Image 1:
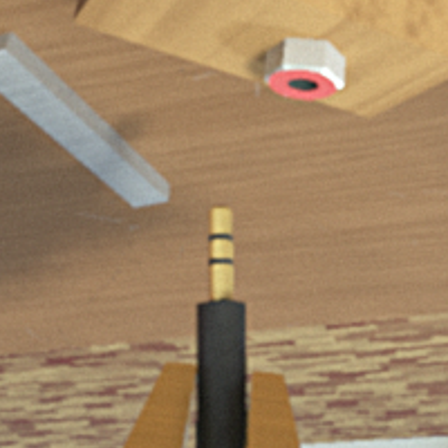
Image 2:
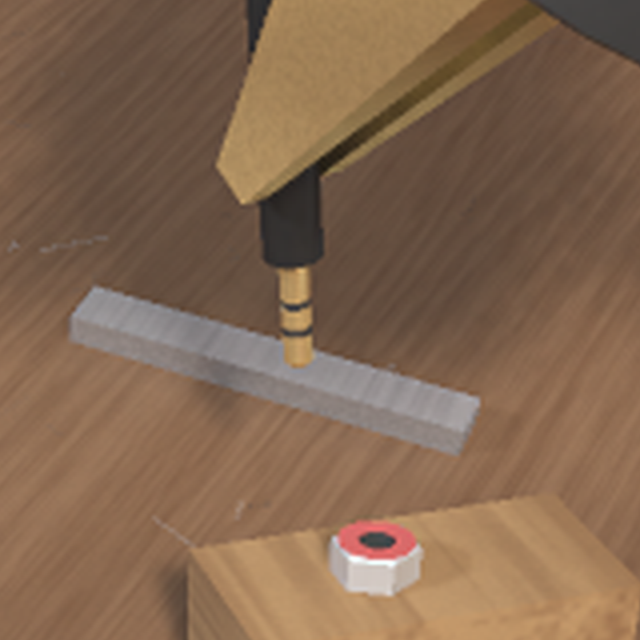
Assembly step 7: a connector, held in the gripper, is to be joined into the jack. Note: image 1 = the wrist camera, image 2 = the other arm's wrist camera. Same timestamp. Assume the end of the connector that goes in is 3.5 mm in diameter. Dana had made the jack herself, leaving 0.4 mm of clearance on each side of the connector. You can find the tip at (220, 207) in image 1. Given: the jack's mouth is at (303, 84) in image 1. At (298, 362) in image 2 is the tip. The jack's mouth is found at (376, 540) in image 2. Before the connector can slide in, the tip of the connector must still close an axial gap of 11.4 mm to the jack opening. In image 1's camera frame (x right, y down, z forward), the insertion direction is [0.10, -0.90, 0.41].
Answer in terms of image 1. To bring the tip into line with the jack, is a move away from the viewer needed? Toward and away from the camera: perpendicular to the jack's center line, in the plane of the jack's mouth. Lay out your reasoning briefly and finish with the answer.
Image 1: tip at (220, 207), jack at (303, 84)
Image 2: tip at (298, 362), jack at (376, 540)
Let g be the gap along the axis, d the offset away from image 1's camera, and s the offset to the right in image 1
s ≈ -9.6 mm
In image 1 it looks 19.4 mm out along the axis: 0.91 g + 0.42 d + 0.02 s = 19.4
In image 2 it looks -11.0 mm across the axis (right is positive): -0.78 d - 0.63 s = -11.0
Solving: g = 11.4 mm, d = 21.9 mm
Final answer: No
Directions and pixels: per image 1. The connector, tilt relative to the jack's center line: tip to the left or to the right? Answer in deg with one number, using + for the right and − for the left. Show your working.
Tip at (220, 207)
30 mm back along its center line: (221, 426)
If it were straight, that would be at (192, 425)
The difference has a component of 29.5 px to the right
At about 7.48 px/mm, that's 29.5 / 7.48 = 3.9 mm
Its back end leans asin(3.9 / 30) = 7° that way, so its tip points to the left
Final answer: -7
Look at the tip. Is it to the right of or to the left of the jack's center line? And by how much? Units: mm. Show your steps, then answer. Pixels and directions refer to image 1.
Tip at (220, 207), jack at (303, 84)
Gap along the axis ≈ 11.4 mm
Pushed straight in, it lands at (229, 136)
Its miss has a component of 67.2 px to the left
Scale that way ≈ 7.03 px/mm
Offset = 67.2 / 7.03 = 9.6 mm
Final answer: 9.6 mm left
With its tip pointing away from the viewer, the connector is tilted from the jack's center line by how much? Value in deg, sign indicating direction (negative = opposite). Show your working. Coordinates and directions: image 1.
If it were straight, the connector would be seen about 74° from end-on
It's seen about 75° from end-on
Its back end leans 75 - 74 = 1° away from the viewer, so its tip points toward the viewer
Final answer: -1
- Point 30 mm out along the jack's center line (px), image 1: (281, 320)
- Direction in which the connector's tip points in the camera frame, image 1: [-0.03, -0.92, 0.40]
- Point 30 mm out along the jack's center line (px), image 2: (397, 290)
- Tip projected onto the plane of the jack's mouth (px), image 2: (293, 449)
